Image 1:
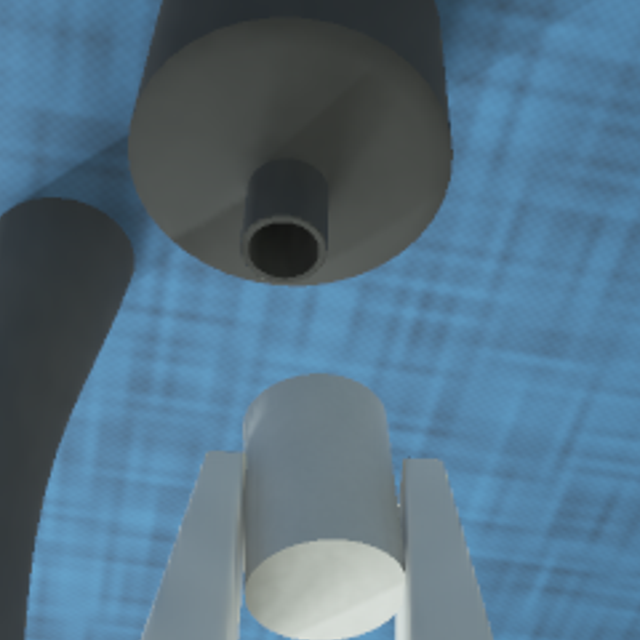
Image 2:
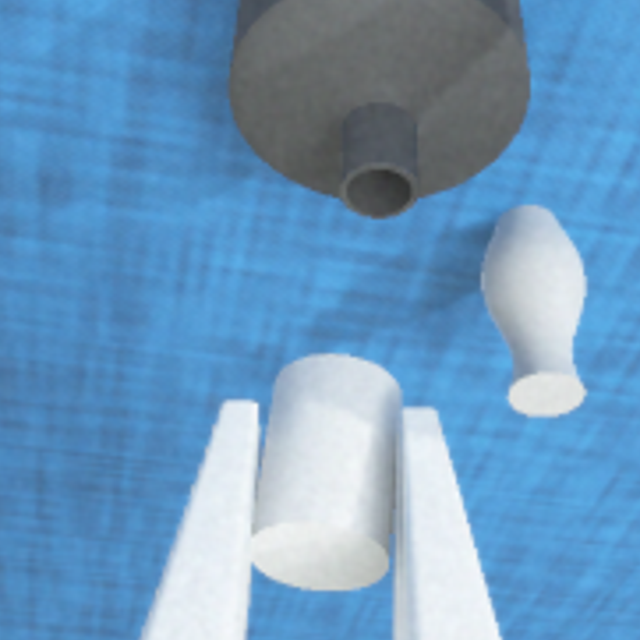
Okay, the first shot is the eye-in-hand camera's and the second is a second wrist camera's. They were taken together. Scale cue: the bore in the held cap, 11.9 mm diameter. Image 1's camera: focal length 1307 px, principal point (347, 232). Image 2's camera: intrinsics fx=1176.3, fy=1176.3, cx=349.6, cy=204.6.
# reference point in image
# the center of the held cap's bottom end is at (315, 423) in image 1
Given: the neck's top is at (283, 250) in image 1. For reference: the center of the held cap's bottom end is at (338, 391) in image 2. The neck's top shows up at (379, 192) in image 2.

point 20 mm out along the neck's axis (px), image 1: (275, 358)
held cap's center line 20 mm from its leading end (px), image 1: (325, 577)
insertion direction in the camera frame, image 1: [0.01, -0.61, 0.79]
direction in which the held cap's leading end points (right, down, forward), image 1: [-0.07, -0.62, 0.78]
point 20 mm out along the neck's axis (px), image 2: (379, 306)
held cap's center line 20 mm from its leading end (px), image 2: (319, 543)
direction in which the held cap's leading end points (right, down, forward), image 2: [0.09, -0.72, 0.69]
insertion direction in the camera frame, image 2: [0.02, -0.72, 0.69]
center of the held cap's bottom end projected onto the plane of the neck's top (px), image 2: (343, 200)
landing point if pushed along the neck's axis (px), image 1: (322, 240)

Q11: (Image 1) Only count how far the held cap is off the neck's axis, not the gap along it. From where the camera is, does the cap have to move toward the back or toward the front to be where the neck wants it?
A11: back

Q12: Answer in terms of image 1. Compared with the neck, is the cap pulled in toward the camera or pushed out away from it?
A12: Pulled in

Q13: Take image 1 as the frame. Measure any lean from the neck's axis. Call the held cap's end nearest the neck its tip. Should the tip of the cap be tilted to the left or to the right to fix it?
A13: The tip should be tilted to the right.

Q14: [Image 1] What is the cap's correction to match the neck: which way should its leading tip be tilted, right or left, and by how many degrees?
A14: Right, 4 degrees

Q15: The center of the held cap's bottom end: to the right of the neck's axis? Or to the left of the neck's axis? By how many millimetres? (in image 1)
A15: right, 4.8 mm

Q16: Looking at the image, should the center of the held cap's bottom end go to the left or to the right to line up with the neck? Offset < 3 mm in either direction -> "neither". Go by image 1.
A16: left

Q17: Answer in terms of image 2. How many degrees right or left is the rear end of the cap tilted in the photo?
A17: 4° left.

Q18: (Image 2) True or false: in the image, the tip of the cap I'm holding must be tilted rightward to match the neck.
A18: False
